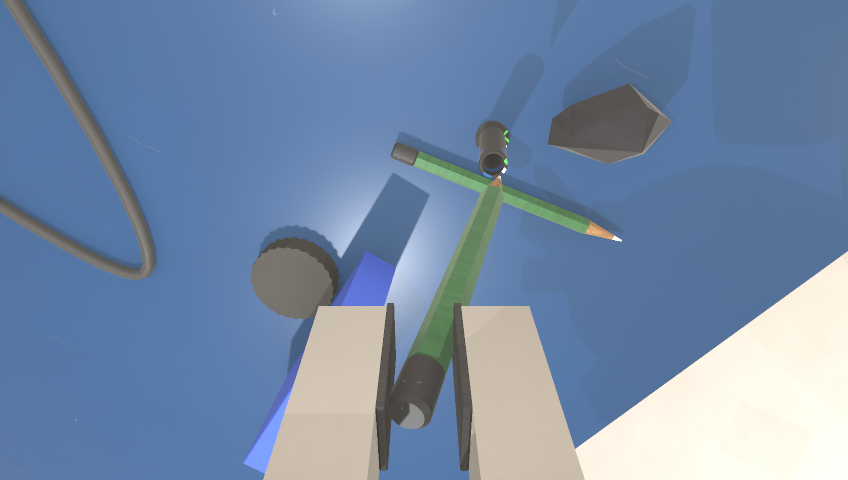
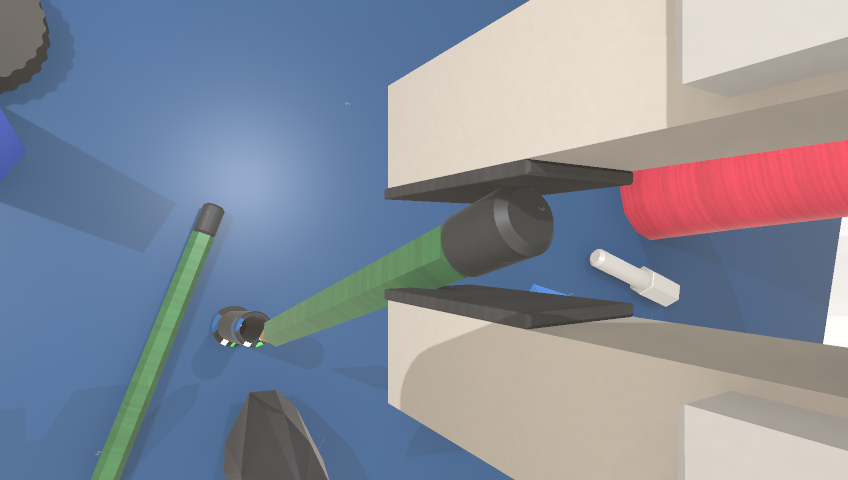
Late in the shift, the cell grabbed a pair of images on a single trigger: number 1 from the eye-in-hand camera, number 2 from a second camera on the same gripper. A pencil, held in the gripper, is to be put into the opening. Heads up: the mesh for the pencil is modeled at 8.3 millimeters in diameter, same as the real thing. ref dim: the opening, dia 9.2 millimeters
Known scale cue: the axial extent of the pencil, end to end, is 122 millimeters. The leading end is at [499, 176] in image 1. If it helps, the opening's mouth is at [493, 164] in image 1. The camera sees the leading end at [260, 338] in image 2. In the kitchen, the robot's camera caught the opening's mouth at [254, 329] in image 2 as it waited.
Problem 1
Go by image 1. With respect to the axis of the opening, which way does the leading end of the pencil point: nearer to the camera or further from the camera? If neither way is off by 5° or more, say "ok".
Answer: ok
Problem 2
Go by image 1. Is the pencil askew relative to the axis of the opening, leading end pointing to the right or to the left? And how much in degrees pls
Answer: Right, 9°
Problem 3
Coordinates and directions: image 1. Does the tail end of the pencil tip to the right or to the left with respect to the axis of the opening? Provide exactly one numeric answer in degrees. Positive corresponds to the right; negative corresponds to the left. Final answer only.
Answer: -9
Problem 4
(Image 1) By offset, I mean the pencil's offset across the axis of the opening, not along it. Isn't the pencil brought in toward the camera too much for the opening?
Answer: No
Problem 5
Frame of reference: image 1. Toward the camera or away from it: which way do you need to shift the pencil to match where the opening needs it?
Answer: Toward
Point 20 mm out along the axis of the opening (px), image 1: [493, 182]
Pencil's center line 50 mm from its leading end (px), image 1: [477, 233]
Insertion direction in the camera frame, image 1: [0.11, -0.46, 0.88]
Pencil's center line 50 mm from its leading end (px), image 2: [312, 315]
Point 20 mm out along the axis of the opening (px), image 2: [269, 331]
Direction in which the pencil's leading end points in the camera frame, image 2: [-0.50, 0.27, 0.82]
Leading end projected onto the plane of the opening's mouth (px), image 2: [252, 337]
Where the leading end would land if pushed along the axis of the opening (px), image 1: [499, 166]
